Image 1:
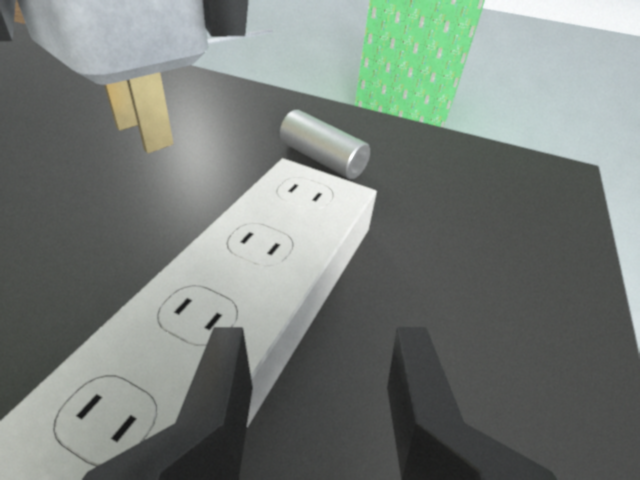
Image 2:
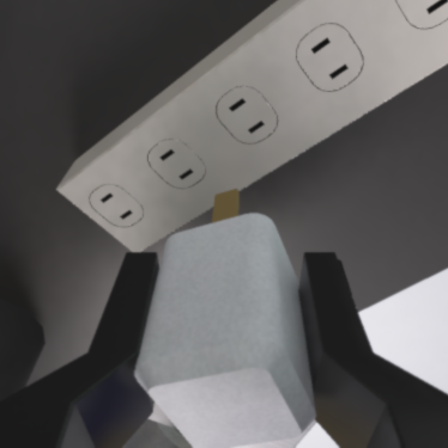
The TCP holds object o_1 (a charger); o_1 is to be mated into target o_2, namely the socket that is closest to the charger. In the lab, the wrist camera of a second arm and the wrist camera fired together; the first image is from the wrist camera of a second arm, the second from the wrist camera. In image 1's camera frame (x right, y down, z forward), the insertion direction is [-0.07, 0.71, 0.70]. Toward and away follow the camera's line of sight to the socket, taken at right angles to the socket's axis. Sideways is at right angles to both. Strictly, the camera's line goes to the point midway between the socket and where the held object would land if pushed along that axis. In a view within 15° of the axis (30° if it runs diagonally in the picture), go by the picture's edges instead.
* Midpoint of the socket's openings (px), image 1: [198, 313]
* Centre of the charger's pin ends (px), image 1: [144, 137]
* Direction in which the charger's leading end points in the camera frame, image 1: [-0.08, 0.73, 0.68]
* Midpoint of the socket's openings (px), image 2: [246, 116]
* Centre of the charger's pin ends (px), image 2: [235, 210]
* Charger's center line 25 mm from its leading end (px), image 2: [232, 280]
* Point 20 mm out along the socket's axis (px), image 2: [246, 140]
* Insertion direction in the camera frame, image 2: [0.05, -0.53, 0.84]
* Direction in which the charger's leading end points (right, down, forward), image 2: [0.03, -0.52, 0.85]
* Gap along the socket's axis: 65.8 mm
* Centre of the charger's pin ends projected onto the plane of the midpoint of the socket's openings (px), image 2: [241, 108]
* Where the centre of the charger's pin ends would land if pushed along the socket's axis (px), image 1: [188, 307]
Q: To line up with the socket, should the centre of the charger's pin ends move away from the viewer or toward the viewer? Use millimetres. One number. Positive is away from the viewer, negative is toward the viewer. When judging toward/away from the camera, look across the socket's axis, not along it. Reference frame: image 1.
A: -3.5
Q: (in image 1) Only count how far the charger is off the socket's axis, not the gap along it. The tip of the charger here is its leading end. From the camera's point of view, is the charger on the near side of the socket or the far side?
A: The far side.
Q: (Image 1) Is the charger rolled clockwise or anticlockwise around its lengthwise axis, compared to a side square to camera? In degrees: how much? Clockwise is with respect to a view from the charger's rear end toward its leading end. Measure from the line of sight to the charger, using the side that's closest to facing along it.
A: 22° anticlockwise
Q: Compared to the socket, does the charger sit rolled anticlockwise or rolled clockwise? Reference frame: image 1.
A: Clockwise
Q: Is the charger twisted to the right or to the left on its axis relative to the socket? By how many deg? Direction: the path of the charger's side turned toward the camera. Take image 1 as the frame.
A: 18° left
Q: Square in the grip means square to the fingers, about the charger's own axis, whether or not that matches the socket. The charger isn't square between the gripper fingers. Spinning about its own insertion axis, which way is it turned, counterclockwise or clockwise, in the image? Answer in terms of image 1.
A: counterclockwise
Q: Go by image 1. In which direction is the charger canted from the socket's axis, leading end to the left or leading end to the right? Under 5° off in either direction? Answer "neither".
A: neither
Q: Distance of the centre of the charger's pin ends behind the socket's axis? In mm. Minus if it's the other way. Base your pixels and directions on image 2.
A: -3.5
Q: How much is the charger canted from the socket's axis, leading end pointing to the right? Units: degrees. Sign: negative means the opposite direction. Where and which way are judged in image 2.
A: -1
